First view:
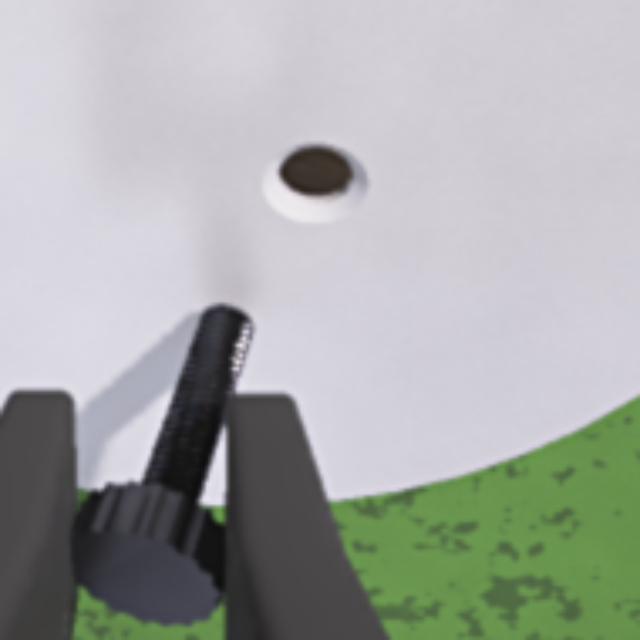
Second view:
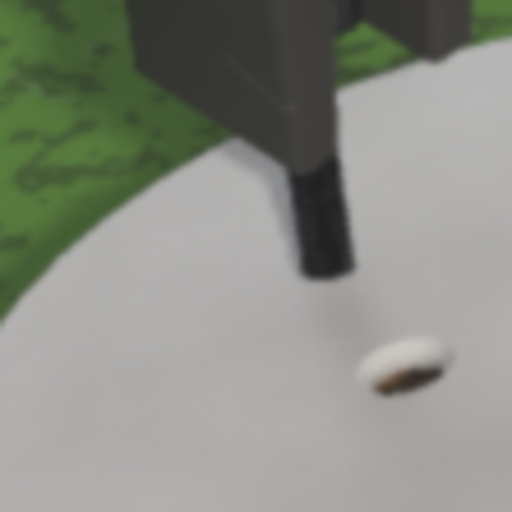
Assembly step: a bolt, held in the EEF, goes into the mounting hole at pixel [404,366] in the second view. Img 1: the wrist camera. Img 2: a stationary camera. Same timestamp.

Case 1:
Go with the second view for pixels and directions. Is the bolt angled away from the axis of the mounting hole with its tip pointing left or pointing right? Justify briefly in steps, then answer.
Tip at (328, 271)
10 mm back along its center line: (314, 178)
If it were straight, that would be at (303, 186)
The difference has a component of 13.7 px right
At about 10.0 px/mm, that's 13.7 / 10.0 = 1.4 mm
Its tail end leans asin(1.4 / 10) = 8° that way, so its tip points left
=> left

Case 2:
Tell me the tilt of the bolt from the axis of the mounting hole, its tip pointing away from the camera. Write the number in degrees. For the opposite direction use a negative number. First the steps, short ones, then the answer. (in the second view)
If it were straight, the bolt would be seen about 61° from end-on
It's seen about 69° from end-on
Its tail end leans 69 - 61 = 8° farther from the camera, so its tip points closer to the camera
=> -8

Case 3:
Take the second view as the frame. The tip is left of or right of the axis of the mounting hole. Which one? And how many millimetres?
left, 4.5 mm

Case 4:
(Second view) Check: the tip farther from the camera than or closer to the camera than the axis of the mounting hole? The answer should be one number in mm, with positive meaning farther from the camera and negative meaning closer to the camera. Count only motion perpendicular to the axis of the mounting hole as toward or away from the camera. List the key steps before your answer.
The second view: tip at (328, 271), mounting hole at (404, 366)
The first view: tip at (228, 322), mounting hole at (315, 184)
Let g be the gap along the axis, d the offset away from the second view's camera, and s the offset to the right in the second view
s ≈ -4.5 mm
In the second view it looks 11.4 mm out along the axis: 0.87 g + 0.5 d = 11.4
In the first view it looks -9.0 mm across the axis (right is positive): -0.66 d - 0.76 s = -9.0
Solving: g = 2.3 mm, d = 18.8 mm
=> 18.8

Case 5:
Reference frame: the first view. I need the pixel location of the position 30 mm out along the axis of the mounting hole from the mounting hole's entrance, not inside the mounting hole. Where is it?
(313, 432)

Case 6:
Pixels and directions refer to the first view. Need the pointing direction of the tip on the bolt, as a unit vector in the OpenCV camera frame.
[0.28, -0.63, 0.73]

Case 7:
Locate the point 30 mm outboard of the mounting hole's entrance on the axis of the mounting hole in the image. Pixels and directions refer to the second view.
(325, 103)

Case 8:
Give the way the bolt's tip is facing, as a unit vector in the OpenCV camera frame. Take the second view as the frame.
[0.09, 0.88, 0.47]

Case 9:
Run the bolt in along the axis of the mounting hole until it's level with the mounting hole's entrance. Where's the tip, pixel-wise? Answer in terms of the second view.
(334, 290)

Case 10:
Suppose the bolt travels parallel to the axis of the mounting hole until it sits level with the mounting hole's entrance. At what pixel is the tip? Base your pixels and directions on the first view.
(229, 306)

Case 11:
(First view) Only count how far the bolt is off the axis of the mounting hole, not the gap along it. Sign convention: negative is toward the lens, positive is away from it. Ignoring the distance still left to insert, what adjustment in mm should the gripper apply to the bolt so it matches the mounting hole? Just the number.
-17.6

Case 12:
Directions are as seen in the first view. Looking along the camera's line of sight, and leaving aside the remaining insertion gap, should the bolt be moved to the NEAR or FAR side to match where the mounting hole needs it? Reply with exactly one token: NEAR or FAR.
NEAR

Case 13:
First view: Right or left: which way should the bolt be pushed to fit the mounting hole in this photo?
It should be pushed to the right.

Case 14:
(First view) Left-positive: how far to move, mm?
-8.1 mm
